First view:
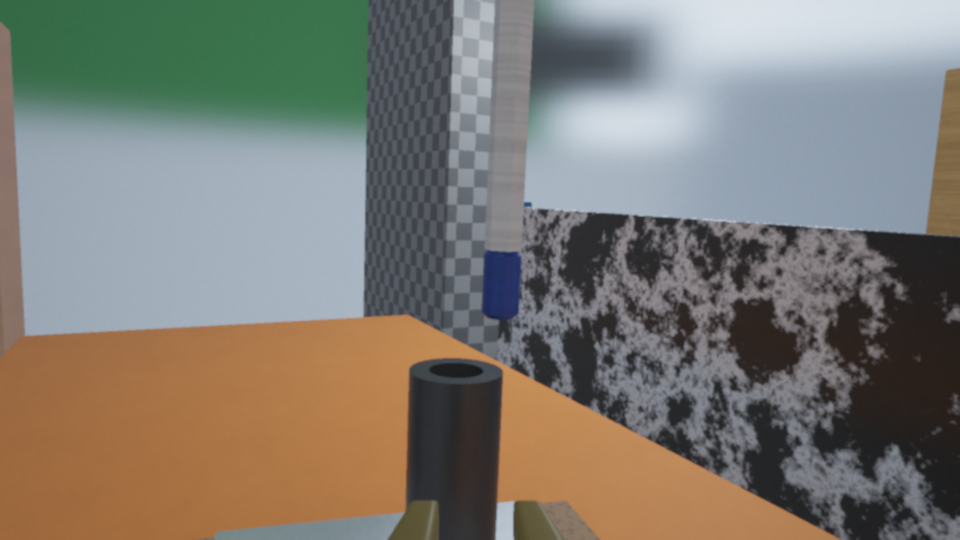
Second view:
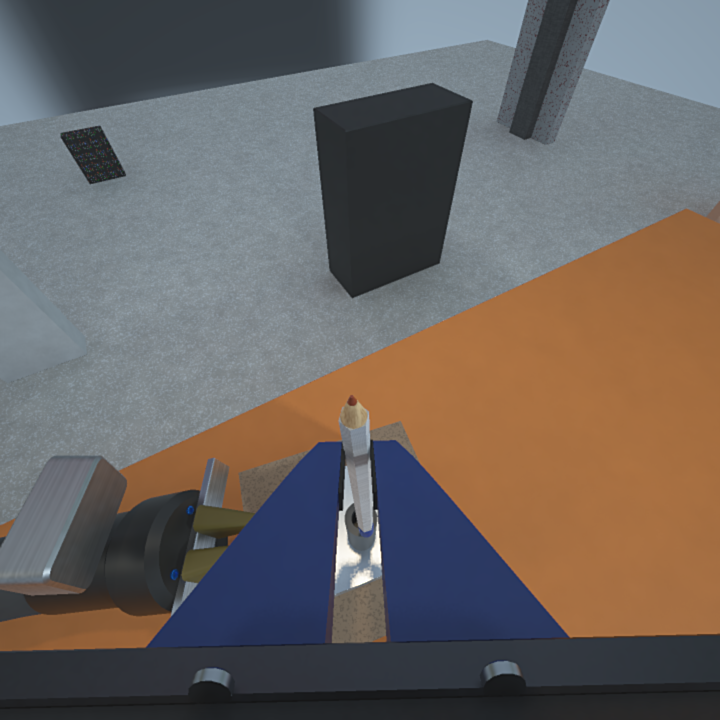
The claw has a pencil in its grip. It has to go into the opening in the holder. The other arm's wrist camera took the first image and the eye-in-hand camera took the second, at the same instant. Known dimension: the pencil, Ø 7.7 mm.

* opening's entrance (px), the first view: (456, 370)
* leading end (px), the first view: (499, 316)
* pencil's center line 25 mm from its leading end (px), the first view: (505, 194)
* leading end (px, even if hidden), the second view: (366, 530)
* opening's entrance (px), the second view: (360, 518)
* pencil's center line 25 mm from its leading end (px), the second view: (365, 519)
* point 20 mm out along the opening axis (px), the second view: (360, 509)
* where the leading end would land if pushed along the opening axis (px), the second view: (366, 534)
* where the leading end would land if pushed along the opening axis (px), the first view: (497, 368)
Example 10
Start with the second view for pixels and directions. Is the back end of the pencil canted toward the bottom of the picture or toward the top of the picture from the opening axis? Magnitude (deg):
0°
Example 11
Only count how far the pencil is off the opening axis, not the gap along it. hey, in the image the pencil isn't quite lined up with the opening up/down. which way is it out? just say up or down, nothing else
down
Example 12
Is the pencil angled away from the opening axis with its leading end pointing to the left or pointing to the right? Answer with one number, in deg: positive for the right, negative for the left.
1
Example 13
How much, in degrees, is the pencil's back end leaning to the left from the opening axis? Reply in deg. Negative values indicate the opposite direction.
1
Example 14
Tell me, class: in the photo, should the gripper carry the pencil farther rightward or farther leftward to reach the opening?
It should carry it farther leftward.
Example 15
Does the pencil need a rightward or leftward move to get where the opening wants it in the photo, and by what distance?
Leftward, 3.0 mm
